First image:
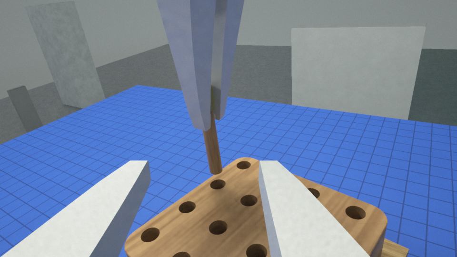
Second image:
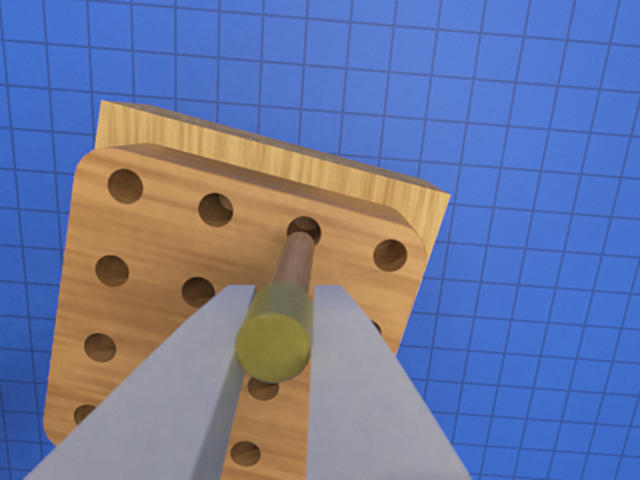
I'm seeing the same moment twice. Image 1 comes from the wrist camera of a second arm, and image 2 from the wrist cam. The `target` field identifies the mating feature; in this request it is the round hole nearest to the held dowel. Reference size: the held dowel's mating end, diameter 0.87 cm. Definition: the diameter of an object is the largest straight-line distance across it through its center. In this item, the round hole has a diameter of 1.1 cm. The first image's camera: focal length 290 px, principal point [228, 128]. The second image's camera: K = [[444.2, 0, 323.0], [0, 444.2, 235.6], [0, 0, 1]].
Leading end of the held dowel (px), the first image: [216, 170]
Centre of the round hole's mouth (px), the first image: [217, 184]
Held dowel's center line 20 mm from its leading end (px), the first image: [212, 145]
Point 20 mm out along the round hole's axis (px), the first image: [214, 160]
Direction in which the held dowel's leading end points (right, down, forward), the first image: [0.12, 0.88, 0.46]
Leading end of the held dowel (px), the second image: [299, 246]
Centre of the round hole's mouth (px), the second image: [304, 233]
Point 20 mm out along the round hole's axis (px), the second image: [300, 251]
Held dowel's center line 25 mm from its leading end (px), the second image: [292, 275]
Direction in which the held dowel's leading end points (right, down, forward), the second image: [0.02, -0.24, 0.97]
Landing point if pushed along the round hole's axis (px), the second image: [302, 235]
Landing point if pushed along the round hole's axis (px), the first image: [218, 185]

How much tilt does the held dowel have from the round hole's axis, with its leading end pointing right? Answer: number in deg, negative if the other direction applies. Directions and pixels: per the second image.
1

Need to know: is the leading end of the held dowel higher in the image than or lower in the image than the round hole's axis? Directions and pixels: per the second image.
Lower

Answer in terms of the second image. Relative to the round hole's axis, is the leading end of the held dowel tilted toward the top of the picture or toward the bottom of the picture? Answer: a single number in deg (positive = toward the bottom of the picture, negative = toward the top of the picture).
0

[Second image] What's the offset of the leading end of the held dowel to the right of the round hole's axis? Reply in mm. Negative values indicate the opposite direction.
-0.7

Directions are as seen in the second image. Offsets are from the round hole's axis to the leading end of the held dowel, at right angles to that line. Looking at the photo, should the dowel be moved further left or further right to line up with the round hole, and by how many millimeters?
Further right, 0.7 mm

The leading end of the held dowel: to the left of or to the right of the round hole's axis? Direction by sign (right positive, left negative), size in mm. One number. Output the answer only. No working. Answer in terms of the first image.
0.3
